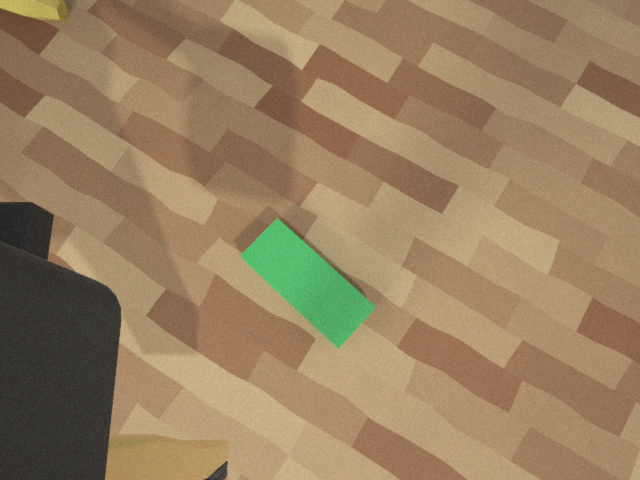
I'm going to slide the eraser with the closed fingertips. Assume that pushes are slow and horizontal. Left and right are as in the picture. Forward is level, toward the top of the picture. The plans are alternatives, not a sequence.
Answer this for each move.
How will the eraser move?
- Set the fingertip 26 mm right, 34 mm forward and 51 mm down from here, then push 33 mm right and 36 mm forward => It slides, and turns counterclockwise by about 60° (seen from above).
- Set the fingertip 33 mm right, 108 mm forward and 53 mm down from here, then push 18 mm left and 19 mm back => It slides, and turns counterclockwise by about 25° (seen from above).
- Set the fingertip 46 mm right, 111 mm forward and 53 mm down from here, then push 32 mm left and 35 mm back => It slides, and turns counterclockwise by about 45° (seen from above).
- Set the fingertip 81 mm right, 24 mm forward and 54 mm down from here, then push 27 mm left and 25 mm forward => It slides along with almost no turn.
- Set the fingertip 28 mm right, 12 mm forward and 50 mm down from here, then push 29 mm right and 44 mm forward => It slides, and turns counterclockwise by about 35° (seen from above).
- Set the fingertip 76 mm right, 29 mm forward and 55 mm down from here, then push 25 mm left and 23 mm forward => It slides along with almost no turn.
